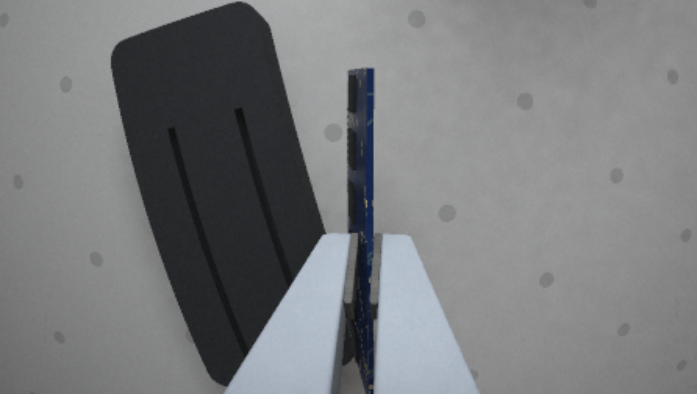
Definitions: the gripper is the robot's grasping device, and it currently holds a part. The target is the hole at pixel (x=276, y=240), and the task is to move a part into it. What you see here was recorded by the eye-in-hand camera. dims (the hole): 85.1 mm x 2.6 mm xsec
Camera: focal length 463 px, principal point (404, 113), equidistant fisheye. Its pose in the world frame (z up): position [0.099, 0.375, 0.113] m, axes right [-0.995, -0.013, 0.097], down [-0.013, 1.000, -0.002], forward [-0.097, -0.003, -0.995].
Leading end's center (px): (350, 214)
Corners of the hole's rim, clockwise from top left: (235, 112), (242, 110), (320, 353), (313, 355)
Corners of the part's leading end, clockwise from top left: (347, 77), (353, 77), (355, 331), (350, 331)
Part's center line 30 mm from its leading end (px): (366, 251)
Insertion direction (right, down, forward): [-0.10, 0.00, 1.00]
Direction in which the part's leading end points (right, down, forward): [-0.24, -0.08, 0.97]
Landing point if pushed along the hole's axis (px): (350, 210)

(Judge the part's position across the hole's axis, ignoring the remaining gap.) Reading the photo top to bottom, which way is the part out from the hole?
Toward the top

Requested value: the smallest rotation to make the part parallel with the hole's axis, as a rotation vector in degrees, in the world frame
[4, 8, 0]

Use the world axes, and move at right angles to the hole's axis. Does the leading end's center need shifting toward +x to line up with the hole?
Yes

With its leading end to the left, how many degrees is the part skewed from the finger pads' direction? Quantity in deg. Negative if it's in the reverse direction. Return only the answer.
14

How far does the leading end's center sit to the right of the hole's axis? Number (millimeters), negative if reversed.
23.4

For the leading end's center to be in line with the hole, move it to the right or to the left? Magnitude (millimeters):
Left, 23.4 mm

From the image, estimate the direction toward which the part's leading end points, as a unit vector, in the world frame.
[0.14, -0.08, -0.99]

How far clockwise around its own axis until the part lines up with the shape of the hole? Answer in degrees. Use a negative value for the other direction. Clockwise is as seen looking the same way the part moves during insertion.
-15

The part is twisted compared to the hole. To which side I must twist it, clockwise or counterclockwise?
Counterclockwise

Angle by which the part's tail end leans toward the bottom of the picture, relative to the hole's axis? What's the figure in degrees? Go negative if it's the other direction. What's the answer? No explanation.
5

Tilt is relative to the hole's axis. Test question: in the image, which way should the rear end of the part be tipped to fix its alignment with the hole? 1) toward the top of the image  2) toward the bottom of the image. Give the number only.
1
